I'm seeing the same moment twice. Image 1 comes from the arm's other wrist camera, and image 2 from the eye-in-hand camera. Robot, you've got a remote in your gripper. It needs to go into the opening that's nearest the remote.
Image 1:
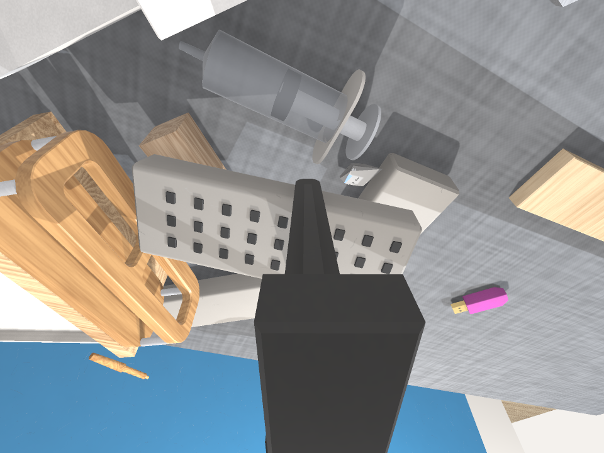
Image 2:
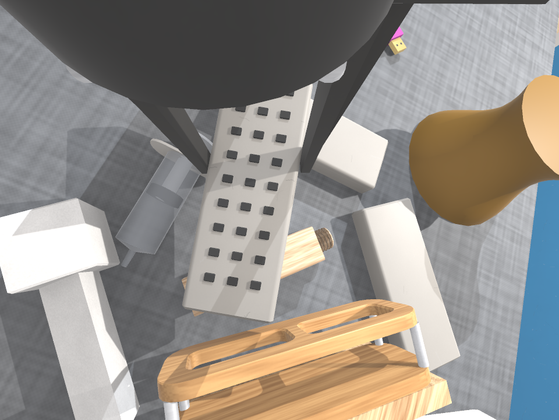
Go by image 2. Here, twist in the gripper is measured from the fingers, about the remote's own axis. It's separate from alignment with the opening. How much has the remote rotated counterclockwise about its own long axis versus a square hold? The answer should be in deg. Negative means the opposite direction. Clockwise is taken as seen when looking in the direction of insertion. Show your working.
Across its leading end, its midline runs from (189, 304) to (270, 318)
Square in the fingers, that would run from (188, 304) to (270, 318)
So it's rolled about 1° clockwise
So: -1

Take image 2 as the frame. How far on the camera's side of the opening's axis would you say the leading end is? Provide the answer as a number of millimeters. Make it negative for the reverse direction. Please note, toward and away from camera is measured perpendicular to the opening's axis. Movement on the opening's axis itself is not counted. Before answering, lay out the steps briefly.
Image 2: leading end at (229, 311), opening at (241, 346)
Image 1: leading end at (145, 204), opening at (113, 217)
Let g be the gap along the axis, d the offset away from image 2's camera, and s the offset to the right in image 2
s ≈ -3.0 mm
In image 2 it looks 16.9 mm out along the axis: 0.96 g + 0.29 d = 16.9
In image 1 it looks -3.9 mm across the axis (down is positive): -0.53 d + 0.85 s = -3.9
Solving: g = 16.8 mm, d = 2.5 mm
So: -2.5

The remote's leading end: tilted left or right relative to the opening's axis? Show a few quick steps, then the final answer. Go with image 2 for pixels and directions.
Leading end at (229, 311)
50 mm back along its center line: (247, 213)
If it were straight, that would be at (214, 214)
The difference has a component of 31.4 px right
At about 1.94 px/mm, that's 31.4 / 1.94 = 16.2 mm
Its rear end leans asin(16.2 / 50) = 19° that way, so its leading end points left
So: left

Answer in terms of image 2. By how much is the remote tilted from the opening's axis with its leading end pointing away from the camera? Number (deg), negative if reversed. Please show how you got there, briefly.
If it were straight, the remote would be seen about 80° from end-on
It's seen about 72° from end-on
Its rear end leans 80 - 72 = 8° toward the camera, so its leading end points away from the camera
So: 8

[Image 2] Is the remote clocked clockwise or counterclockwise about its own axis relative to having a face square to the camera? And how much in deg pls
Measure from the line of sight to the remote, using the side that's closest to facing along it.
7° clockwise

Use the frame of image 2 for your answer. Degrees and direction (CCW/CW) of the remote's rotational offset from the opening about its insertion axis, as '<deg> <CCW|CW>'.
15 CW

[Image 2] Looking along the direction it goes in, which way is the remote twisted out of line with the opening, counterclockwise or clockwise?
It's twisted 15° clockwise out of line.
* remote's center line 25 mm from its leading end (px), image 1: (198, 215)
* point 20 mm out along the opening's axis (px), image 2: (234, 304)
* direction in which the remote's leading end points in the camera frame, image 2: [-0.17, 0.98, -0.06]
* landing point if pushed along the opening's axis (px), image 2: (235, 346)
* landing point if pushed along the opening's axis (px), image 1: (112, 208)

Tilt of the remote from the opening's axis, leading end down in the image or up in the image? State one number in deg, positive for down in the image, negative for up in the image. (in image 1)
-20
